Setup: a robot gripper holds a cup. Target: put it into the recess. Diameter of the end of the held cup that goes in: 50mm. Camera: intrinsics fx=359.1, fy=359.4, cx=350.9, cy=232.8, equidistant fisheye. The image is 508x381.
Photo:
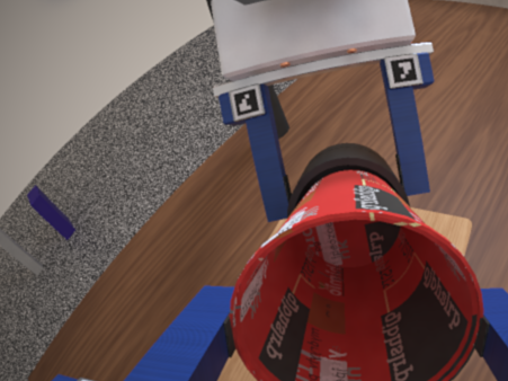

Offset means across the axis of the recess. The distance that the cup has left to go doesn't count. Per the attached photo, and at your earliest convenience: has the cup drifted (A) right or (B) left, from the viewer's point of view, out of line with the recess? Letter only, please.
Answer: A
